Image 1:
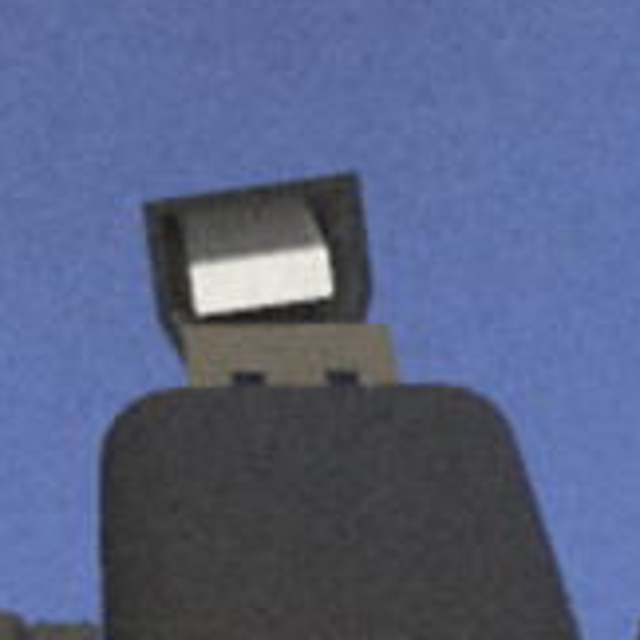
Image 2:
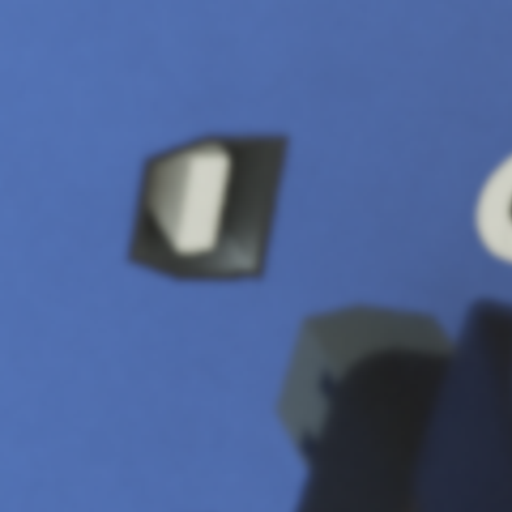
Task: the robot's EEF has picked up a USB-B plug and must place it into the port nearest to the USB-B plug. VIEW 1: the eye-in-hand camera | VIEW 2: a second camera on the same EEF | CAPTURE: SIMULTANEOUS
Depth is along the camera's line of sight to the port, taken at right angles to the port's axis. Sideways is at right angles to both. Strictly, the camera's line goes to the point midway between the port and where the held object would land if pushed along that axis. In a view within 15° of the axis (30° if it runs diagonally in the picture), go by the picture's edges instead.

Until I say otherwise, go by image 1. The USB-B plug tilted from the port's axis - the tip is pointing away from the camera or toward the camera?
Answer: toward
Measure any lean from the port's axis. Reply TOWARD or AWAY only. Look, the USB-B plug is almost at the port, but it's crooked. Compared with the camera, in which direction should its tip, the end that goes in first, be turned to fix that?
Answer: AWAY
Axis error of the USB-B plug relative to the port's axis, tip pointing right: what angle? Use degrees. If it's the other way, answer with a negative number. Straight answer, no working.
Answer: 4
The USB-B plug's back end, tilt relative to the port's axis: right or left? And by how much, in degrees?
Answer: left, 4°
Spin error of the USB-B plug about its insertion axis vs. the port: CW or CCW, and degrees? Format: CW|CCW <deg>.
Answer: CW 7
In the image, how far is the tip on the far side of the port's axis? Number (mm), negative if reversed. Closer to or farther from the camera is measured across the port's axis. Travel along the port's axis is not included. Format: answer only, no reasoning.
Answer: -1
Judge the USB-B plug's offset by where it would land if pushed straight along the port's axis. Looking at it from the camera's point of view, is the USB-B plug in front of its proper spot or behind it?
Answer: front
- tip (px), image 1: x=286, y=409
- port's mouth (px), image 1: x=263, y=286
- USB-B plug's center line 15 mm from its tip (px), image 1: x=313, y=586
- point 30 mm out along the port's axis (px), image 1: x=337, y=499
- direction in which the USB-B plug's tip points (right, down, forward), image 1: [-0.01, -0.19, 0.98]
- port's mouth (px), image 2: x=206, y=208
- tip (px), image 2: x=349, y=369
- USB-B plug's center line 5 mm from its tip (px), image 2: x=377, y=415
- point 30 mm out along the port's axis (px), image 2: x=403, y=479
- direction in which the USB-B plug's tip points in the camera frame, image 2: [-0.29, -0.31, 0.91]
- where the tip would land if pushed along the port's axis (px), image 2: x=219, y=195
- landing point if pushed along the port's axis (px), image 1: x=242, y=274
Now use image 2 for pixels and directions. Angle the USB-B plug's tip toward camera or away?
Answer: toward
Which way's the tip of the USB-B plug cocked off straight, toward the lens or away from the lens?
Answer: Away
